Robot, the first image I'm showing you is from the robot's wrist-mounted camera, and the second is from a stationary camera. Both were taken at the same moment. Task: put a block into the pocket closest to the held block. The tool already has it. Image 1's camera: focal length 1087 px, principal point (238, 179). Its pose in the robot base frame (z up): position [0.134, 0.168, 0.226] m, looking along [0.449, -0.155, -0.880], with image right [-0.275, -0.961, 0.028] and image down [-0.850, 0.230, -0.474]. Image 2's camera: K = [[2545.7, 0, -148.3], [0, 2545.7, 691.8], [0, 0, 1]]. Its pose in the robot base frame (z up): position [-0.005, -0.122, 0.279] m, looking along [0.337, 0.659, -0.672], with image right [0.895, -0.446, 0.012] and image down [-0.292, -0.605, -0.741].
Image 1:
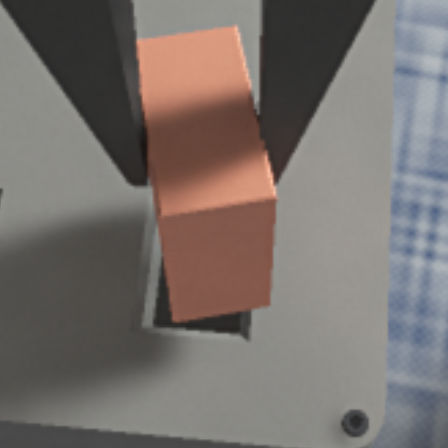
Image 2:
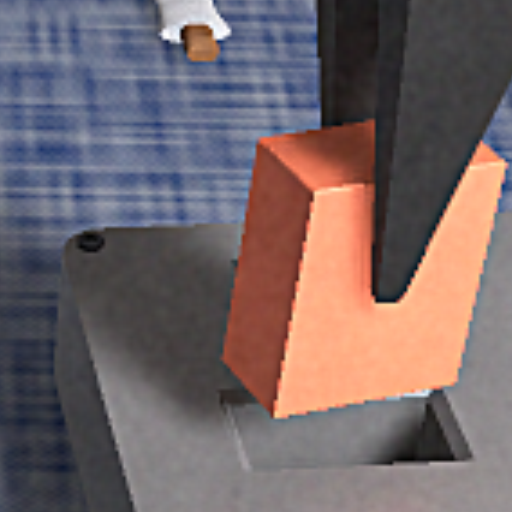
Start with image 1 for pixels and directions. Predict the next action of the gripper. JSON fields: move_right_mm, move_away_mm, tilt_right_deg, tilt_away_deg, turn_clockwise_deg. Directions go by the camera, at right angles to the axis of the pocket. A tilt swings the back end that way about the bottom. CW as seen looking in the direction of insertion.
{"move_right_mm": -1.3, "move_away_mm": 3.1, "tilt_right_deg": 2, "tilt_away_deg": -2, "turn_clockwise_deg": 16}
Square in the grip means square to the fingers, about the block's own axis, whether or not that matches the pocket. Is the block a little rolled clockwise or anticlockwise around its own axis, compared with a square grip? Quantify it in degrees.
Anticlockwise, 10°
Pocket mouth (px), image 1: (200, 245)
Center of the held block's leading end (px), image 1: (206, 235)
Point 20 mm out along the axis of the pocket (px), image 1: (199, 199)
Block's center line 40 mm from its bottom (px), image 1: (200, 115)
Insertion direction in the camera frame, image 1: [-0.03, 0.47, 0.88]
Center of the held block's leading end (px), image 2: (337, 373)
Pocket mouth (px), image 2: (343, 424)
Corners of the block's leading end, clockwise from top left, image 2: (221, 361), (398, 329), (454, 385), (273, 420)
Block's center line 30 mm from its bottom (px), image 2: (370, 209)
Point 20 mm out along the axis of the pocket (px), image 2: (361, 322)
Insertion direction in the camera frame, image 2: [-0.01, 0.74, 0.67]
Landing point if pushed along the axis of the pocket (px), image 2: (327, 430)
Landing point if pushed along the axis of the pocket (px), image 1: (206, 260)
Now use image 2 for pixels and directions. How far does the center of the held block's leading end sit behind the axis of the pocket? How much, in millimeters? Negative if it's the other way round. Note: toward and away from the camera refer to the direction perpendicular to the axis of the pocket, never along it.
-2
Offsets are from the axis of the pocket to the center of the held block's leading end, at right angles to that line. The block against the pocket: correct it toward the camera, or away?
away
